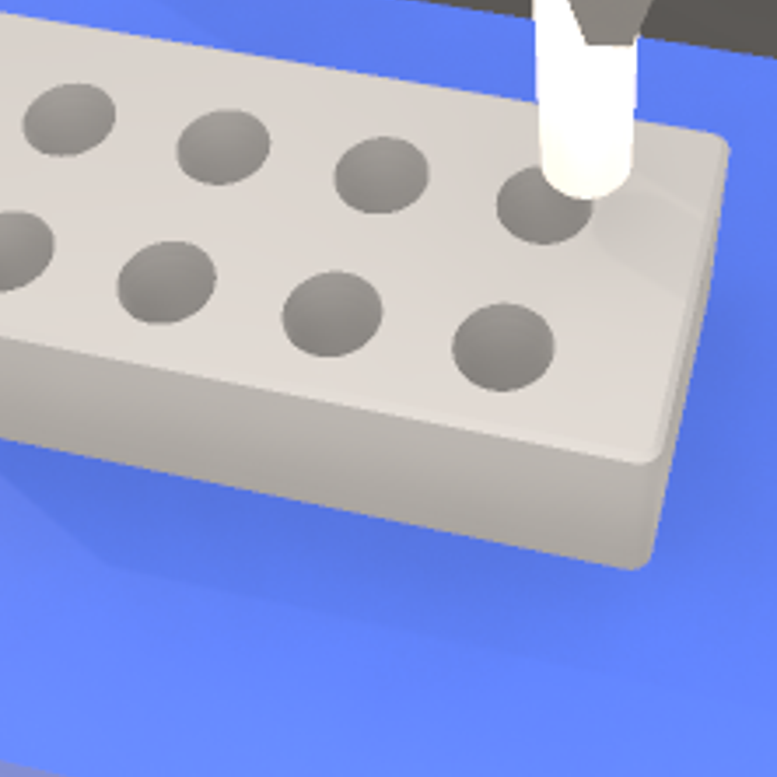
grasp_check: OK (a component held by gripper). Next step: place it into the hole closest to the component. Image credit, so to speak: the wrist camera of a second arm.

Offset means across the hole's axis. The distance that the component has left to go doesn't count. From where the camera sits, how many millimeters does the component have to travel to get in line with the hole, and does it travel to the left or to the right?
5.2 mm, to the left
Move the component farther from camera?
No
